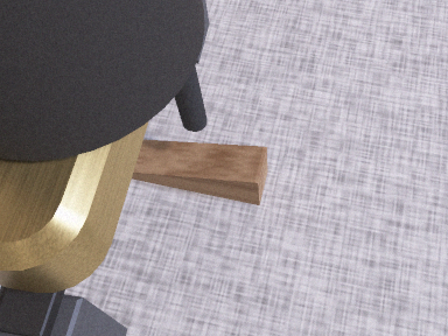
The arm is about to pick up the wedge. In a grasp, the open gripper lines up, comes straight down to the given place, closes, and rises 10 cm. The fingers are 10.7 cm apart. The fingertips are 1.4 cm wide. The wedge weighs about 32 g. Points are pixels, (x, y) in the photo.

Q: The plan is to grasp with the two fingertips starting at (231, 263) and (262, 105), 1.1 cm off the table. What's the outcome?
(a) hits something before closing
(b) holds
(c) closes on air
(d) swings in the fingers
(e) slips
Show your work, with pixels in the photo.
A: Way in: clear.
The fingers overlap it by 2.6 cm from their tips.
Width at the pads: 2.3 cm
Once gripped, the pads press on it head-on.
Weight: about 32 g
Center of mass: (200, 168), 3.1 cm horizontally from the middle of where it's gripped
The pads can hold that.
Answer: b
